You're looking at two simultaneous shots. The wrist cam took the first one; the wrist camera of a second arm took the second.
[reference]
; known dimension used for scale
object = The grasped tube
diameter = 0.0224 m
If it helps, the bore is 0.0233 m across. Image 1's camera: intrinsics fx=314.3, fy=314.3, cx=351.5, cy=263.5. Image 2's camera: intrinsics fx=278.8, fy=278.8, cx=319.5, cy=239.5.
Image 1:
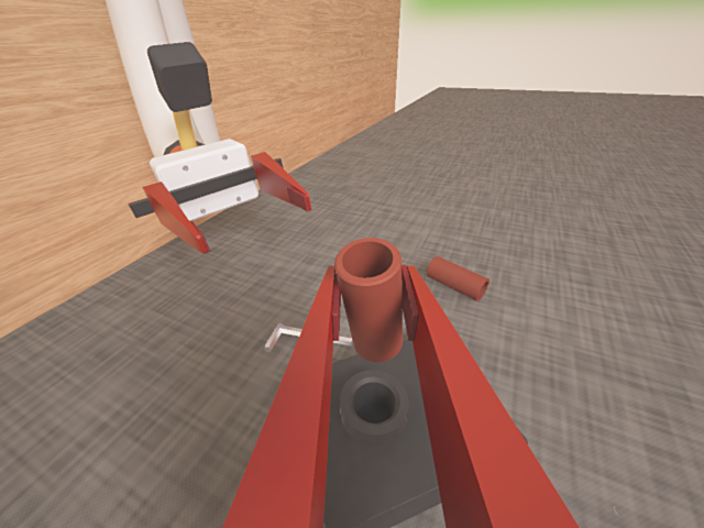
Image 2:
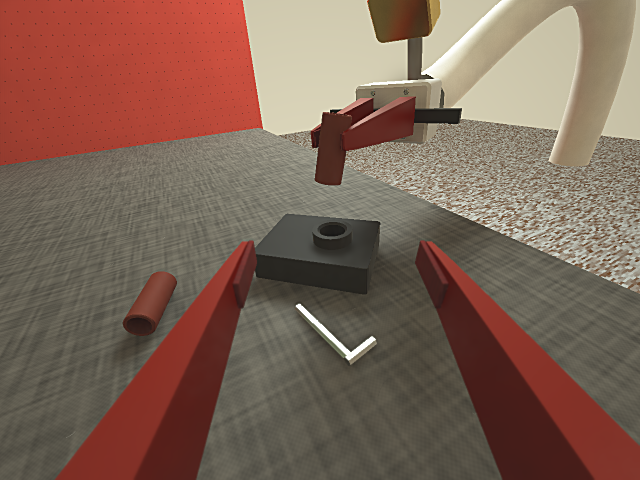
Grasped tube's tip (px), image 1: (377, 339)
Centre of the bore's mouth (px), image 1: (374, 399)
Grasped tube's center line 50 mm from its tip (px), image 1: (367, 261)
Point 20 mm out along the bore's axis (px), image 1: (374, 377)
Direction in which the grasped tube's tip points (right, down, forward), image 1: [0.12, 0.69, 0.71]
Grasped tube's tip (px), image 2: (327, 181)
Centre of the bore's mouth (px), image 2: (332, 228)
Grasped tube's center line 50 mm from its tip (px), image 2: (337, 116)
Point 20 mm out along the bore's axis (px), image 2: (331, 209)
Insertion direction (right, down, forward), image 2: [0.06, 0.85, 0.52]
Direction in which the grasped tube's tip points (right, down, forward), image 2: [-0.12, 0.88, 0.45]
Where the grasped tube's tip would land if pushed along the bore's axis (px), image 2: (330, 229)
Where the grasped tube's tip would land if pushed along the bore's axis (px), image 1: (375, 396)
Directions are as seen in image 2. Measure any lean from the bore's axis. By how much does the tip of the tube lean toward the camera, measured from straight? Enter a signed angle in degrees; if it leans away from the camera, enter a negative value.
4.4°
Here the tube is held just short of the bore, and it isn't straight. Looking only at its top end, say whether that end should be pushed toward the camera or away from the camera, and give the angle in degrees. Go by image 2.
Toward the camera, 4.4°
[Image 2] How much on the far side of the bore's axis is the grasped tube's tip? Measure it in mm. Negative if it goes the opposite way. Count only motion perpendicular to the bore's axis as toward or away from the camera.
-1.1
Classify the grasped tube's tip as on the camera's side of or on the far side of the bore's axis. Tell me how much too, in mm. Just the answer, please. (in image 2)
Camera's side, 1.1 mm
